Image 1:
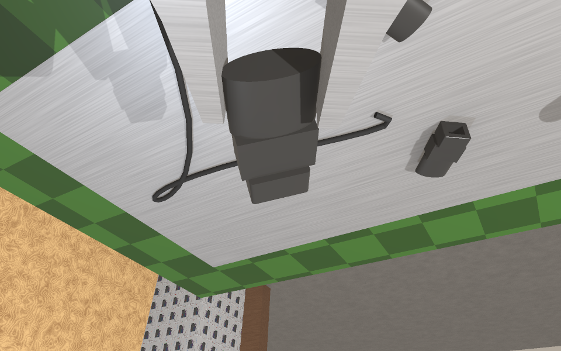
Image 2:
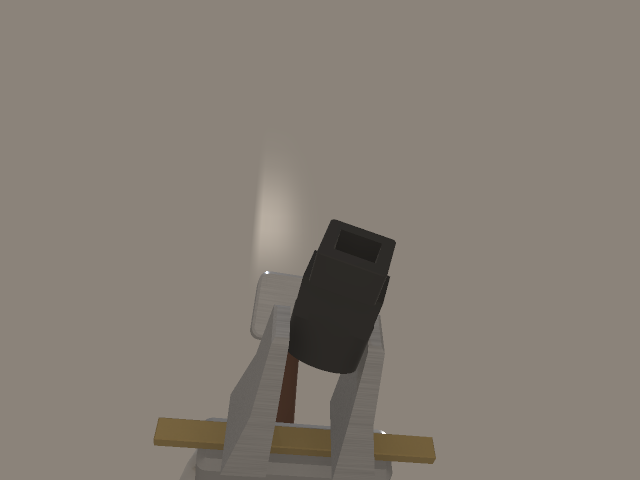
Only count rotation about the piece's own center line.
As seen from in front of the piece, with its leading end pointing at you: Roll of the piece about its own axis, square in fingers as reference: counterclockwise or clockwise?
clockwise

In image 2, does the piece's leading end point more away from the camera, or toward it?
toward

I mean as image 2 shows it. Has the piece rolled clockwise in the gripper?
yes

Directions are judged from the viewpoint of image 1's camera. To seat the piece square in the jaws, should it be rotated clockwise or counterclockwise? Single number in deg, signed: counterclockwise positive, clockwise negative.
-16

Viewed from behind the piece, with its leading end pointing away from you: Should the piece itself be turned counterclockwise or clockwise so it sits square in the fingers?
clockwise
